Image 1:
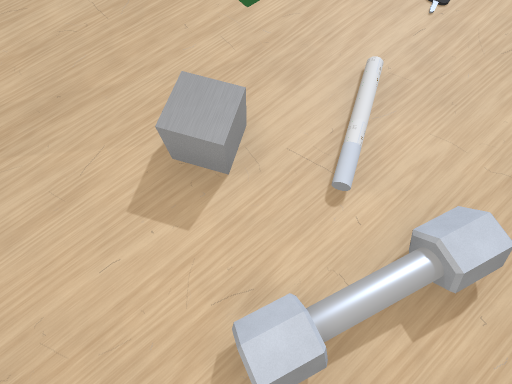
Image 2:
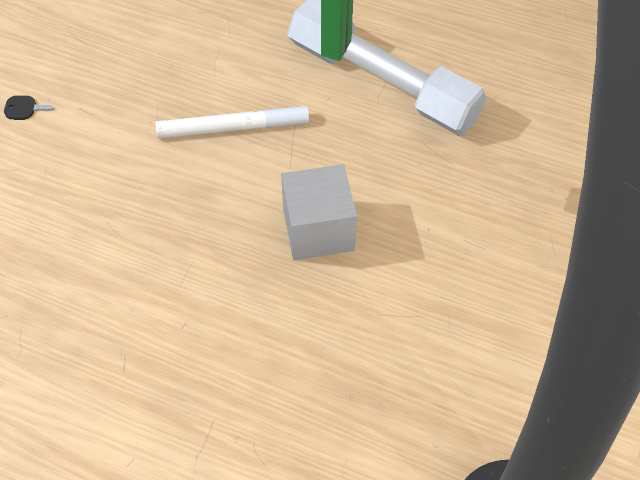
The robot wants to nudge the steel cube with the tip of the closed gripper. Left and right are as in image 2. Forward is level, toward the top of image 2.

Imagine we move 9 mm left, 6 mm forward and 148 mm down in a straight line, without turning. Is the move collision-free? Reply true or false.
true
